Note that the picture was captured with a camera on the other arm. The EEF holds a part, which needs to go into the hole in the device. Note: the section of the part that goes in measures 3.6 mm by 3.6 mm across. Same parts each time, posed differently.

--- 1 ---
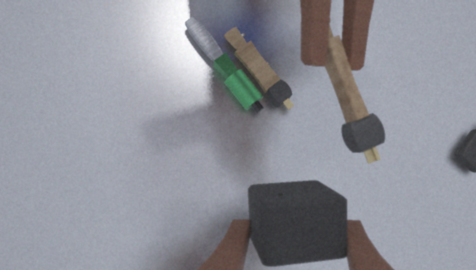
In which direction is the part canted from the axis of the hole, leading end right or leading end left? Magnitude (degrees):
Right, 21°

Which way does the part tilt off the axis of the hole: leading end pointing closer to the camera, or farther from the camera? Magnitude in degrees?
0°

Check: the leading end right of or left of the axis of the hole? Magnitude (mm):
Right, 29.8 mm

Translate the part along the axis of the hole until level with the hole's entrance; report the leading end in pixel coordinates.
x=373, y=185

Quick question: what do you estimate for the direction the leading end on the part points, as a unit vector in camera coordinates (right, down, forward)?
[0.38, 0.91, 0.17]

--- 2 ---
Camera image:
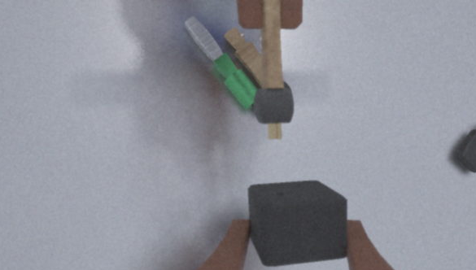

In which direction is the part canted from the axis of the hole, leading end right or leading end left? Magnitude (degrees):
0°

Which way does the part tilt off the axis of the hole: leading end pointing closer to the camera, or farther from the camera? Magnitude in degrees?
0°

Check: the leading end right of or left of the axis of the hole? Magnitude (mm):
0.0 mm

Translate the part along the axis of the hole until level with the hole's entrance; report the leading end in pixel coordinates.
x=276, y=194

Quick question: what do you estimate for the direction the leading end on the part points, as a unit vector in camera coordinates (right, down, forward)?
[0.03, 0.98, 0.21]

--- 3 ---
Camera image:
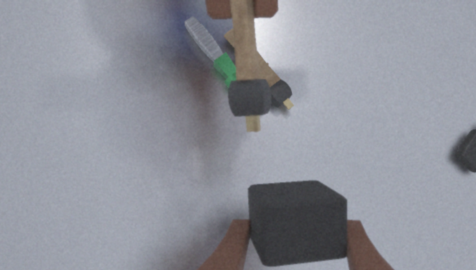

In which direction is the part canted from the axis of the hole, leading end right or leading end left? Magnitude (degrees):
Right, 2°

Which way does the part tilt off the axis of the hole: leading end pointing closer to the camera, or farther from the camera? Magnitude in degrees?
Farther, 2°

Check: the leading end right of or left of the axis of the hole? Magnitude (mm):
Left, 6.0 mm

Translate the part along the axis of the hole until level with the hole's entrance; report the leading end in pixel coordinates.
x=256, y=196

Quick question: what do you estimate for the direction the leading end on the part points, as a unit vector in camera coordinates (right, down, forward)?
[0.06, 0.97, 0.24]
